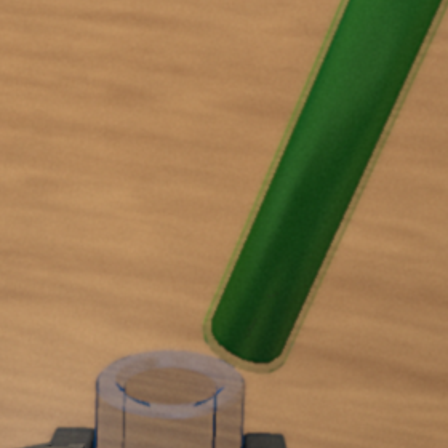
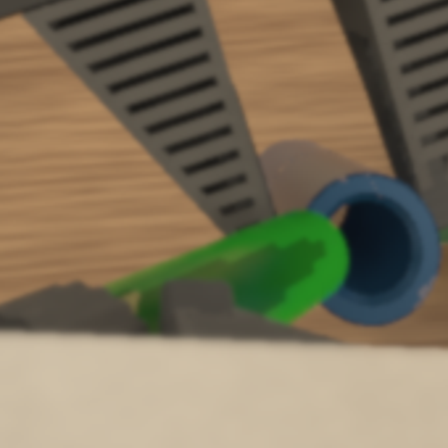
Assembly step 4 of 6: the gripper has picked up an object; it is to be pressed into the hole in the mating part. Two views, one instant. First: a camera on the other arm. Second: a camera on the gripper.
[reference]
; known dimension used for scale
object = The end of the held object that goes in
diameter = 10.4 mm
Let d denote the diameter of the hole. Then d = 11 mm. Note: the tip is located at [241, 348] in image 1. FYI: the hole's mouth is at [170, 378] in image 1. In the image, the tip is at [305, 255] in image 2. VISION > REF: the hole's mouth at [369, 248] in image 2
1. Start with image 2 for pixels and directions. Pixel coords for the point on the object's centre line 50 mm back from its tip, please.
[167, 329]
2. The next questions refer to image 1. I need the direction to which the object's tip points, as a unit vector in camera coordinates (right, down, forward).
[-0.37, 0.91, 0.20]
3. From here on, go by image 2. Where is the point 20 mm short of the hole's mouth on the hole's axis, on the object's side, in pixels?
[402, 274]
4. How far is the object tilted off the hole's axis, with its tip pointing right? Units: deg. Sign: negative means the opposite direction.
21
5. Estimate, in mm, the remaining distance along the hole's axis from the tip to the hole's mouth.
5.1 mm
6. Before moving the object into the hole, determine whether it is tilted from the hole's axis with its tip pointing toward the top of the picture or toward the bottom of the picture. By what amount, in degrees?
0°
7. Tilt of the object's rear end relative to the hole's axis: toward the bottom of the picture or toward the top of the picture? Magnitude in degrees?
0°
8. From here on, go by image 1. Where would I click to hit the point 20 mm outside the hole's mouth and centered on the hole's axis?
[175, 212]
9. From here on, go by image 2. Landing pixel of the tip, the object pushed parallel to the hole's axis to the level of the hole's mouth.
[300, 249]
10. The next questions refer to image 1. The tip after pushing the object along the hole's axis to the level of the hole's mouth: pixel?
[239, 390]
